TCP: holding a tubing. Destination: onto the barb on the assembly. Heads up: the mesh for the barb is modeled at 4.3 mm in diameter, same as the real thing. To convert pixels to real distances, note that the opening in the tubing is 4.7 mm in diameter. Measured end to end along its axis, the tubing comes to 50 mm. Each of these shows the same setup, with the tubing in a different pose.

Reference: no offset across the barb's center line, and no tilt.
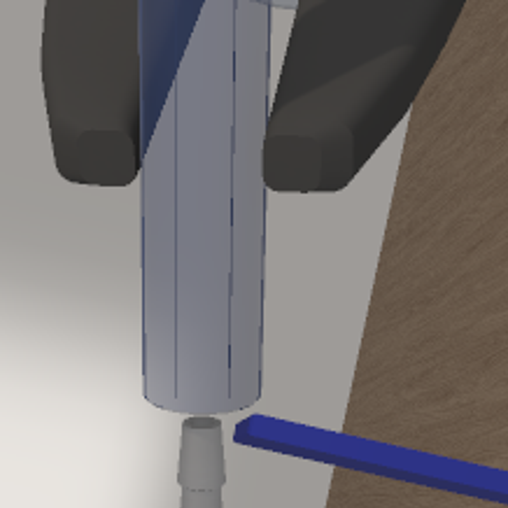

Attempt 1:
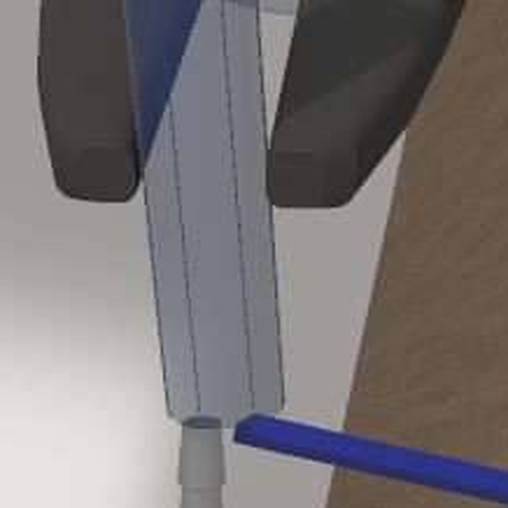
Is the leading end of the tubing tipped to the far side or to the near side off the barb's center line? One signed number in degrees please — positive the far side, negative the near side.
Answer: 1.0

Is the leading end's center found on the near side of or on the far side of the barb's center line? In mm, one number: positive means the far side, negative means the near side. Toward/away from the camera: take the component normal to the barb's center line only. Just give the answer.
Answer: -0.6

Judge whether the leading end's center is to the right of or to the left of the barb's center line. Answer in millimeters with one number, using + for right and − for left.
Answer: 2.1
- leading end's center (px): x=226, y=408
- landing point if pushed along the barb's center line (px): x=225, y=425

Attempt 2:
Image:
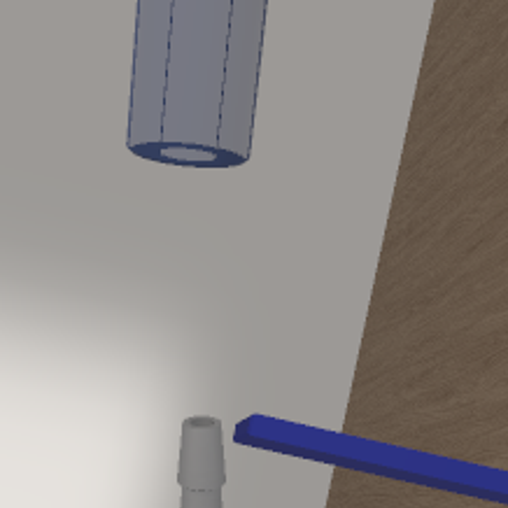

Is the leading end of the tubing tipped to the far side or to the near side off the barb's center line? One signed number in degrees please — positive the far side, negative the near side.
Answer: 1.4

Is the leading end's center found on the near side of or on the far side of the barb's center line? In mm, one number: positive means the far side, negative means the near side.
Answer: 2.8

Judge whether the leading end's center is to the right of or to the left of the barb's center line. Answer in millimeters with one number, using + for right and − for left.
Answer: -1.3
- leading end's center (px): x=187, y=154
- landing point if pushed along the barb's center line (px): x=187, y=411

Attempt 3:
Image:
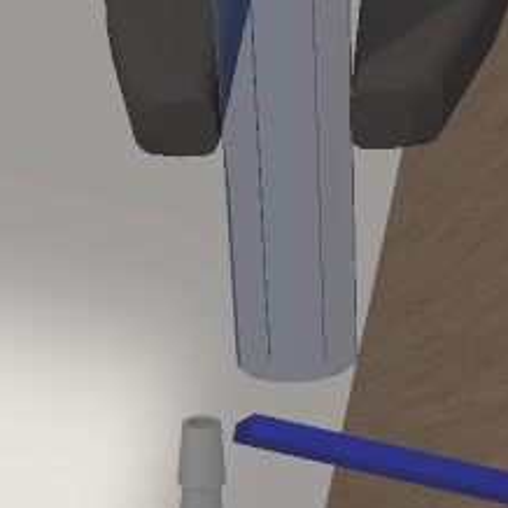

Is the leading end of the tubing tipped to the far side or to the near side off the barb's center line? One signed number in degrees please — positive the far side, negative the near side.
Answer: 4.1

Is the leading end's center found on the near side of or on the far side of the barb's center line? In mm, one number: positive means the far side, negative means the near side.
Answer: -0.5

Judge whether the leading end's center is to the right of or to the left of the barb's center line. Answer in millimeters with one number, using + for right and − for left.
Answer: 8.0
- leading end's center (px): x=297, y=360
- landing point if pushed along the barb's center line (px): x=294, y=426

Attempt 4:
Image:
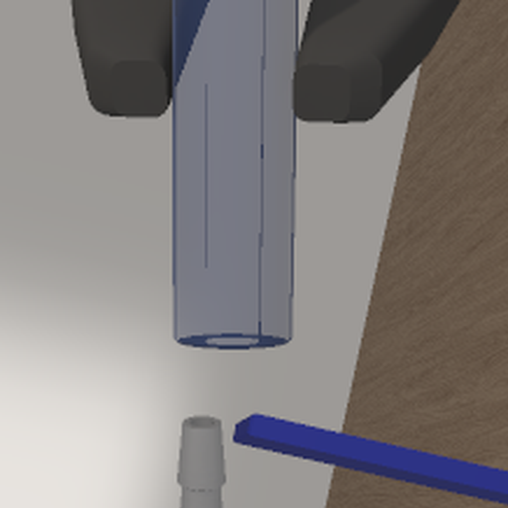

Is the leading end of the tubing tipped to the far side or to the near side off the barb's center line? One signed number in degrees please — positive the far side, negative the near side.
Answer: -8.9

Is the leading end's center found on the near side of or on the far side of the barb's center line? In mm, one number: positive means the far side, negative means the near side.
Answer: 1.6

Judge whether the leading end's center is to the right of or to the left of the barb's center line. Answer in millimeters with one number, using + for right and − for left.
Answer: 2.6
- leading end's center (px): x=232, y=341
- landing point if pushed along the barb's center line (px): x=231, y=416

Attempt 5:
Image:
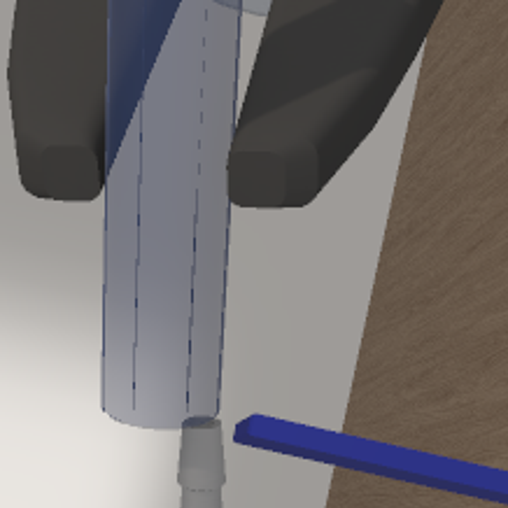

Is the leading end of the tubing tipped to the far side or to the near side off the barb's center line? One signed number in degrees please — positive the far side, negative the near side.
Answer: 0.6

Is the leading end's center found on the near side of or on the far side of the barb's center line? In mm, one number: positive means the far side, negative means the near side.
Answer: -0.8

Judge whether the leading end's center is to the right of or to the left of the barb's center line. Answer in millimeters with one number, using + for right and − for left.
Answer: -3.6
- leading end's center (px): x=160, y=409
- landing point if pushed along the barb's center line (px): x=160, y=425

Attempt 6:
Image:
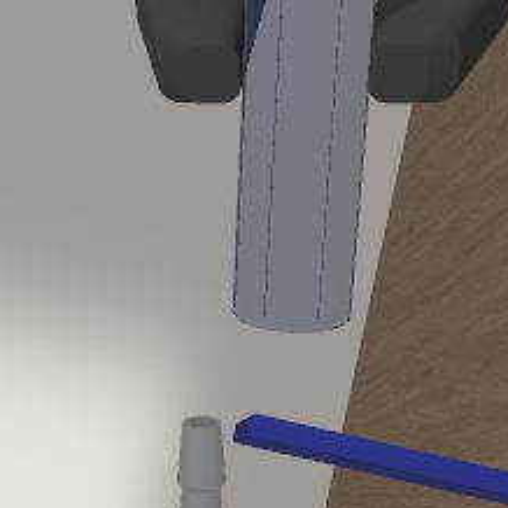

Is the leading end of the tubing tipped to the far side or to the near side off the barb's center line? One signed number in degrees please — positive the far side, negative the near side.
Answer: -0.3

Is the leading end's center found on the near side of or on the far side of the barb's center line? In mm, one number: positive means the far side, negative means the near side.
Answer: 3.2

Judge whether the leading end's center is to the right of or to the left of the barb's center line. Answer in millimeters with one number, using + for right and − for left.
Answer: 7.5
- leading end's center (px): x=291, y=317
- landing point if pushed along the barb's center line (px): x=287, y=411

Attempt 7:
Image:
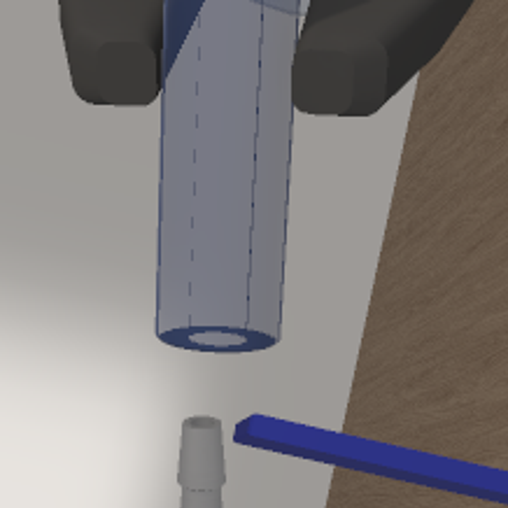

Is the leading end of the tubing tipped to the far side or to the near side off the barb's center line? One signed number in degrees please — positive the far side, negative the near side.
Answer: -3.9

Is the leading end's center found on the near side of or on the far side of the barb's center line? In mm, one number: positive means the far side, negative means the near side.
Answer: -4.6

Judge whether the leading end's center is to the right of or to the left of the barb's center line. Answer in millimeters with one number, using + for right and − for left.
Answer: 1.3
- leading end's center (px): x=217, y=338
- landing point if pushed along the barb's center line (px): x=216, y=441
